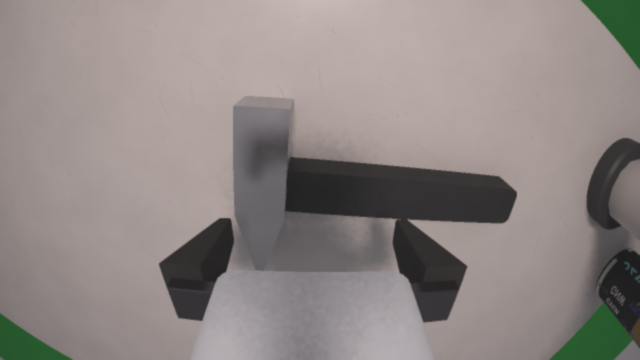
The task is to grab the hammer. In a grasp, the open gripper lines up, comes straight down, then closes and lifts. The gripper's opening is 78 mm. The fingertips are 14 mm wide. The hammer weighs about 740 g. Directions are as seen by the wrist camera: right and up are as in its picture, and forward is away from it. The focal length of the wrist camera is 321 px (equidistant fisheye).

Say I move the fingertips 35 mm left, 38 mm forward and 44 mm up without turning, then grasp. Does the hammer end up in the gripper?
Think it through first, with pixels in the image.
Open fingertips: (196, 147) and (322, 147)
Their height above the table: 14 mm
Way in: clear.
The fingers overlap it by 16 mm from their tips.
Width at the pads: 30 mm
Once gripped, the pads press on it head-on.
Weight: about 740 g
Center of mass: (275, 179), 22 mm horizontally from the middle of where it's gripped
The pads can hold that.
Answer: Yes.

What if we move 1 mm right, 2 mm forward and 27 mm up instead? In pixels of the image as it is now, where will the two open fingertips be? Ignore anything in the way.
(234, 173) and (395, 175)
